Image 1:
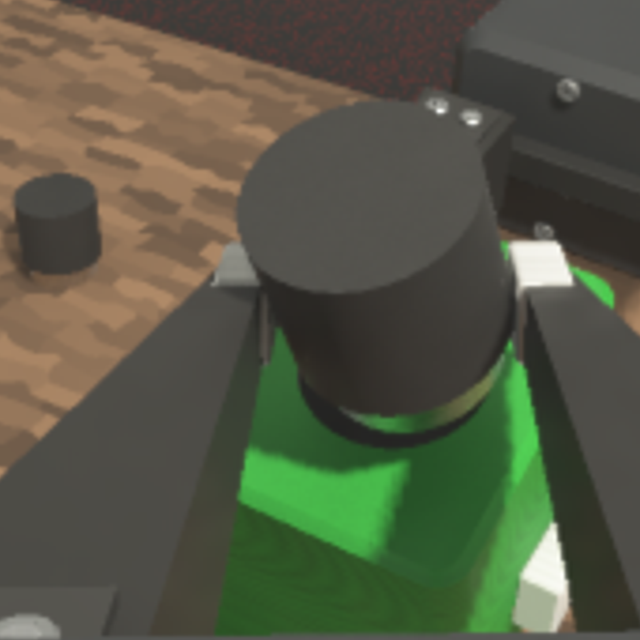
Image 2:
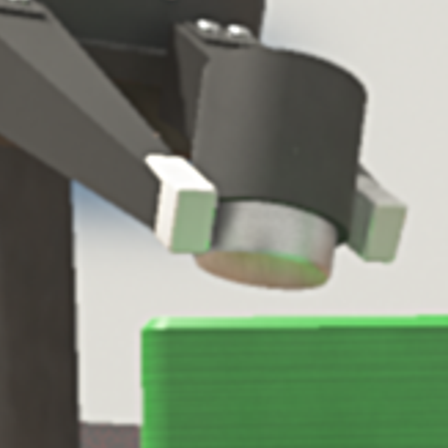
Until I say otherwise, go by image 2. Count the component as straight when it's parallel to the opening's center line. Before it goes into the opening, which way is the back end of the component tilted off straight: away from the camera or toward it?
The back end is tilted 5° away from the camera.

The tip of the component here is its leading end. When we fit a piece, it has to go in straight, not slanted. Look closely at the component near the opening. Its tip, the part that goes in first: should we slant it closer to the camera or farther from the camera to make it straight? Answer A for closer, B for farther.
B

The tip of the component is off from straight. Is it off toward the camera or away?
toward

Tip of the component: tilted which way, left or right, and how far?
8° to the left

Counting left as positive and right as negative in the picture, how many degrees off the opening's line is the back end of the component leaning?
-8°

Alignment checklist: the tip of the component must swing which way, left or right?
right

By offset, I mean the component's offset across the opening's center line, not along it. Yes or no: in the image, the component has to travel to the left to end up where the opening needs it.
No

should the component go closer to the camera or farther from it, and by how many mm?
closer to the camera, 5 mm

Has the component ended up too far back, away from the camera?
Yes
